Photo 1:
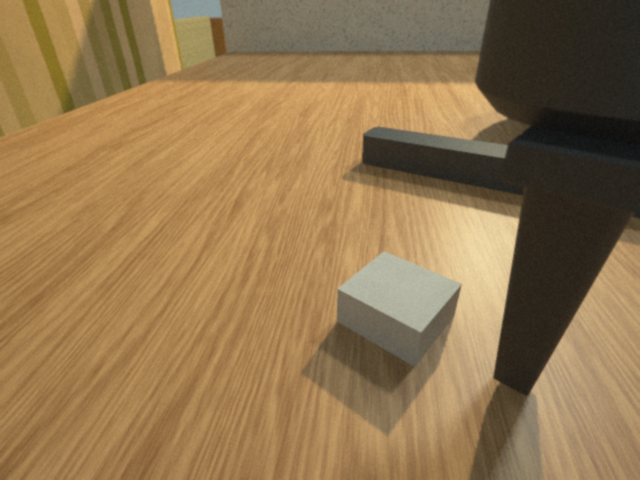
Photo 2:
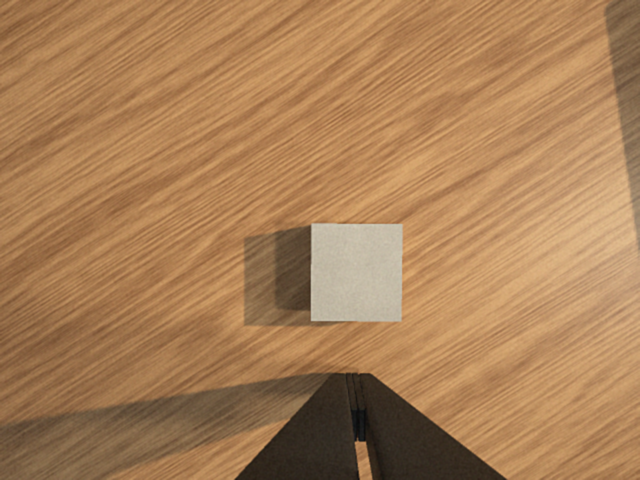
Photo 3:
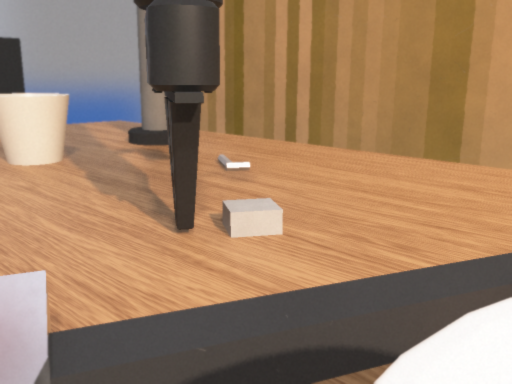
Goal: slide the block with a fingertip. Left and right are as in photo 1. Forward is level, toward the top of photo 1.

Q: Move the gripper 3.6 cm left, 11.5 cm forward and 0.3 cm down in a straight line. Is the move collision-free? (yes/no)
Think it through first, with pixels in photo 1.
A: Path of the gripper's tip: (516, 373) to (368, 213)
Height above the table: 0.4 cm to 0.1 cm
After 2.7 cm, a finger hits the block at (454, 291).
Answer: no
